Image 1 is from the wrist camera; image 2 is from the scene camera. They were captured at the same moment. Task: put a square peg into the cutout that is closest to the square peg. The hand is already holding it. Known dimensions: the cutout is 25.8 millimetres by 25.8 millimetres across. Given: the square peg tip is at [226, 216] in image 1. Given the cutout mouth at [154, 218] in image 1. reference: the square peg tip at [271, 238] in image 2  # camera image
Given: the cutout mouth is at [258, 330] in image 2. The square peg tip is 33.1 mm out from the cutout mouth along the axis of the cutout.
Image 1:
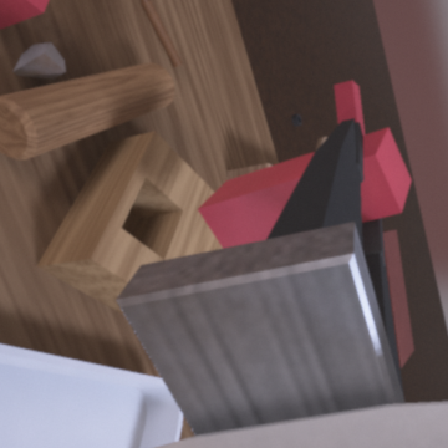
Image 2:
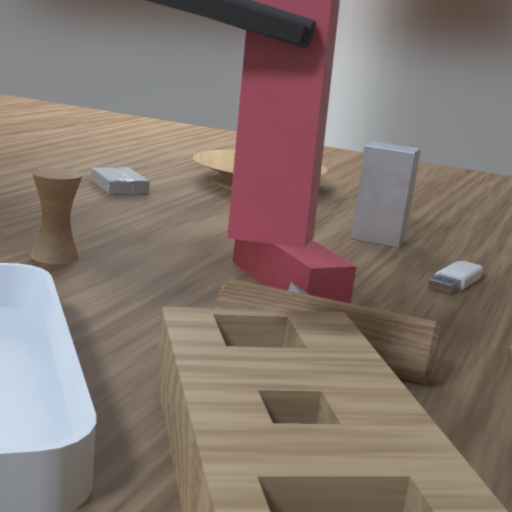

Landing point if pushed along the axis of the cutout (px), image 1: [162, 227]
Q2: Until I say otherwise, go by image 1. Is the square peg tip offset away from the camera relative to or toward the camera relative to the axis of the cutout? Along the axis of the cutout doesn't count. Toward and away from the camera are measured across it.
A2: Away
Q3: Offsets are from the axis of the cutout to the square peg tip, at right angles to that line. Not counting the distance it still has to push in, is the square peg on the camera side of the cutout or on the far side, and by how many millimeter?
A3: On the far side, 3.9 mm.
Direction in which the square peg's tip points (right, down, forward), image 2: [-0.08, 0.98, 0.19]
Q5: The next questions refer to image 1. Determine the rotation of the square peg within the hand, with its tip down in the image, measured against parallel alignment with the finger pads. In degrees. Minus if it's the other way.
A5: 11
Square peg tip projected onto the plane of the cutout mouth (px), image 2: [259, 337]
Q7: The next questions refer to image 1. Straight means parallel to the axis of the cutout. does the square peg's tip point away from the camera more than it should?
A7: yes
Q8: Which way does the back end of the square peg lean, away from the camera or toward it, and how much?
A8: Toward the camera, 5 degrees.
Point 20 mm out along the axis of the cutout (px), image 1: [193, 212]
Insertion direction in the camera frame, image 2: [-0.08, 0.94, 0.32]
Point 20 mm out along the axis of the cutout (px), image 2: [265, 272]
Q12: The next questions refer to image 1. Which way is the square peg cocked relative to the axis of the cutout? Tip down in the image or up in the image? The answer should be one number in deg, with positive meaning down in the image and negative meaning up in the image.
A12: 6
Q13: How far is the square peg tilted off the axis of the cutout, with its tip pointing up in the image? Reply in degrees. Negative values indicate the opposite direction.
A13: -6
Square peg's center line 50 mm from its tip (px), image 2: [288, 69]
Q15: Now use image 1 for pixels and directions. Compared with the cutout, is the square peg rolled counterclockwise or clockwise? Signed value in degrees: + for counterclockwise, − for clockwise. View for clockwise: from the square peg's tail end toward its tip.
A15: -23
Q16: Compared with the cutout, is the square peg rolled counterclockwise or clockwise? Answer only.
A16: Clockwise
